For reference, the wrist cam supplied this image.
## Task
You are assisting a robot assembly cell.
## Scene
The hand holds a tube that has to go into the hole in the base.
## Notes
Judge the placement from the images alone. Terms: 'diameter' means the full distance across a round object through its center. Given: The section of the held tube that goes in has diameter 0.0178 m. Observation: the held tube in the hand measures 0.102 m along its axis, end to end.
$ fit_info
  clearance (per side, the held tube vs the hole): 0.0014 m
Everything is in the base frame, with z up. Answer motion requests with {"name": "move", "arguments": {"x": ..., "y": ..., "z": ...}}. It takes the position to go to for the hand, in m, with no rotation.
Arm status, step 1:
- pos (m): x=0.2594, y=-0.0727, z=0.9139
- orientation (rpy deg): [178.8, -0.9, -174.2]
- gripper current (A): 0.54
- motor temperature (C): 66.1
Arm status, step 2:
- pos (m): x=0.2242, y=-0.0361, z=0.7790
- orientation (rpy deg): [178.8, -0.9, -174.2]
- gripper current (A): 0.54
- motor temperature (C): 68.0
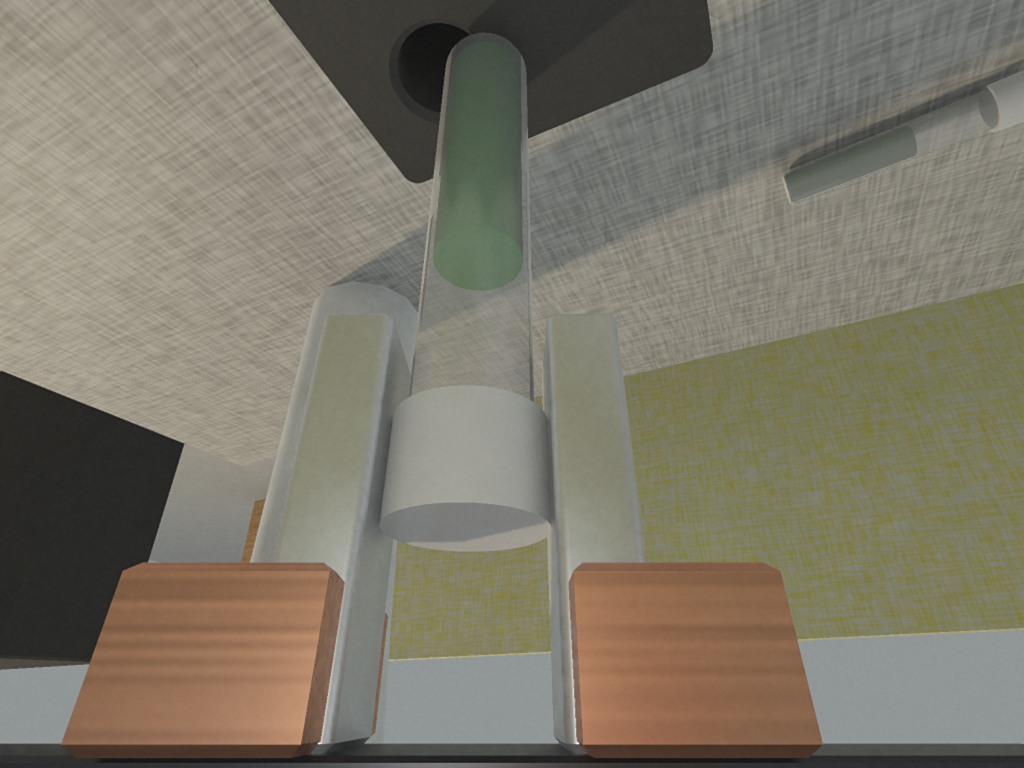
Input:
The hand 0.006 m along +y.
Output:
{"name": "move", "arguments": {"x": 0.2242, "y": -0.0301, "z": 0.7790}}
